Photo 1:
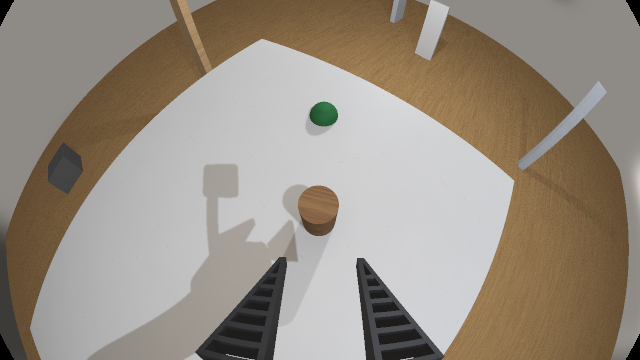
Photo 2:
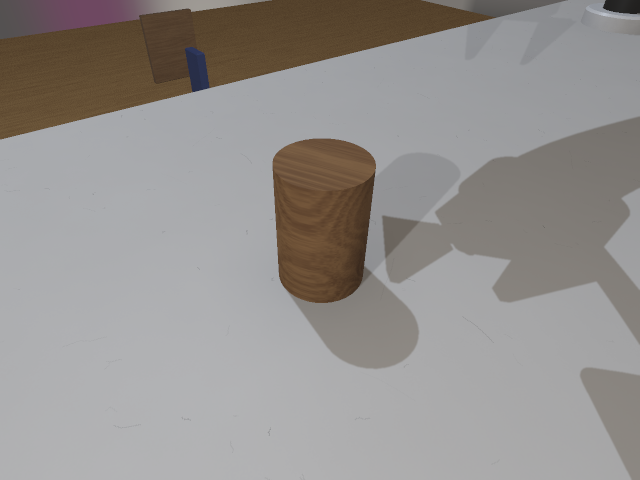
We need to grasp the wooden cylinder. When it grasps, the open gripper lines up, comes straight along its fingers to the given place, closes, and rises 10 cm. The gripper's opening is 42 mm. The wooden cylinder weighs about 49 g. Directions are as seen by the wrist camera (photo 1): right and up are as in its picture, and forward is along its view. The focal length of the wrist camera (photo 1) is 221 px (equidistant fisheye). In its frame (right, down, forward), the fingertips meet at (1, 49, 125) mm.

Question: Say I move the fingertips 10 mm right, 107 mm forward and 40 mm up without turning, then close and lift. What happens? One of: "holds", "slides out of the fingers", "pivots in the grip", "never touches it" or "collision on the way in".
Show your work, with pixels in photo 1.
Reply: Open fingertips: (310, 188) and (349, 189)
Their height above the table: 57 mm
Way in: a finger hits the wooden cylinder at (309, 196).
Answer: collision on the way in

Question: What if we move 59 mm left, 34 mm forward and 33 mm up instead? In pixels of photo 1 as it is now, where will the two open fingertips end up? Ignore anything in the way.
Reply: (219, 200) and (270, 202)

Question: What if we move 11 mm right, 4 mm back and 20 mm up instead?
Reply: (303, 231) and (377, 231)

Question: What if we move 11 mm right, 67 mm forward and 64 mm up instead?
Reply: (309, 163) and (356, 163)

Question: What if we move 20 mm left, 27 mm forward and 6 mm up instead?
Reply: (264, 239) and (322, 241)

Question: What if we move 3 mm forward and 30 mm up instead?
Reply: (286, 212) and (357, 213)

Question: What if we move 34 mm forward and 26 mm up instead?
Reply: (292, 211) and (350, 212)

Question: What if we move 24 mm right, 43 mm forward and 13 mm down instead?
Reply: (324, 257) and (376, 256)
